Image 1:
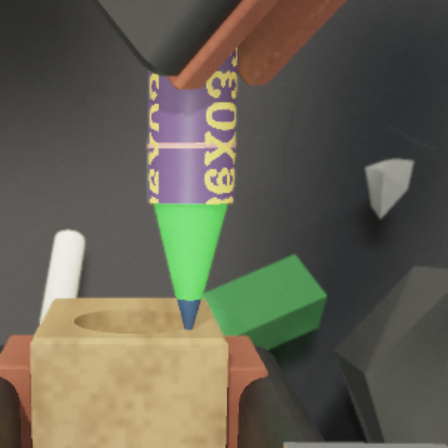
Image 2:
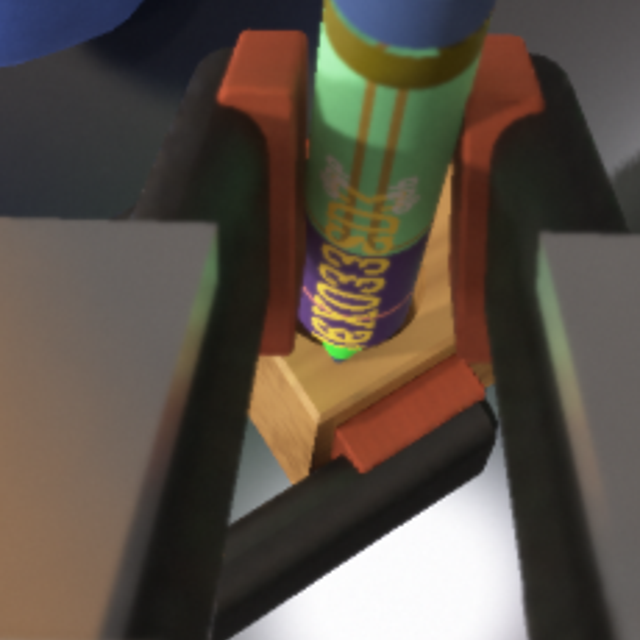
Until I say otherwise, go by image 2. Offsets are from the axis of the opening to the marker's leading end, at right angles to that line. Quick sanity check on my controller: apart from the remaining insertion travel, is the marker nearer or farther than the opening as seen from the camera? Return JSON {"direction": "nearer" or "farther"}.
{"direction": "nearer"}
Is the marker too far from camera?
No
